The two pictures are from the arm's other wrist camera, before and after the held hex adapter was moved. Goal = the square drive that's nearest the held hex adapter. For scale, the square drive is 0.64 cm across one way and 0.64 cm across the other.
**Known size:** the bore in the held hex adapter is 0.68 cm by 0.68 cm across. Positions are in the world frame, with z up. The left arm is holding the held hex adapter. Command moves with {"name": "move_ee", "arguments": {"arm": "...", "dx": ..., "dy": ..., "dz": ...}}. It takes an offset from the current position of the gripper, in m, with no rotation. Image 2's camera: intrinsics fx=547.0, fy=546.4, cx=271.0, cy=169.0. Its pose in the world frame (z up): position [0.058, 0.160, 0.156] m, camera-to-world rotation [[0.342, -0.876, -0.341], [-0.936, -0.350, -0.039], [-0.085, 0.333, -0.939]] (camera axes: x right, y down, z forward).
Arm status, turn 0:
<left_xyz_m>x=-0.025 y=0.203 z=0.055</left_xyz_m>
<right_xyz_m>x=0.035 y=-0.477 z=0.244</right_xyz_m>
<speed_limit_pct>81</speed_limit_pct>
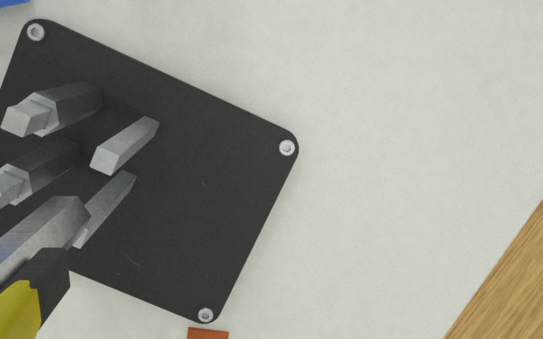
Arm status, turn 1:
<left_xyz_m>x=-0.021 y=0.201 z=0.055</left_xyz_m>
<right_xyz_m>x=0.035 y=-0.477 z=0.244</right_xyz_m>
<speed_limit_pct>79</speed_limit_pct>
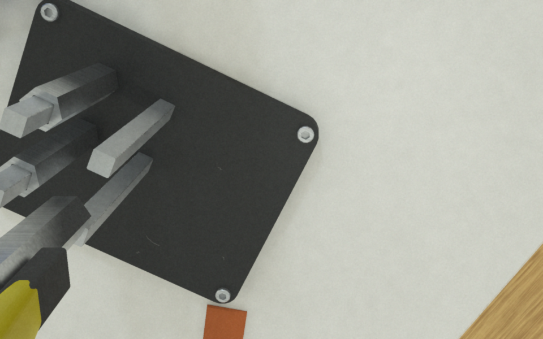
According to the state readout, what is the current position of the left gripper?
x=-0.021 y=0.201 z=0.055

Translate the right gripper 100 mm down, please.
{"name": "move_ee", "arguments": {"arm": "right", "dx": 0.000, "dy": 0.000, "dz": -0.100}}
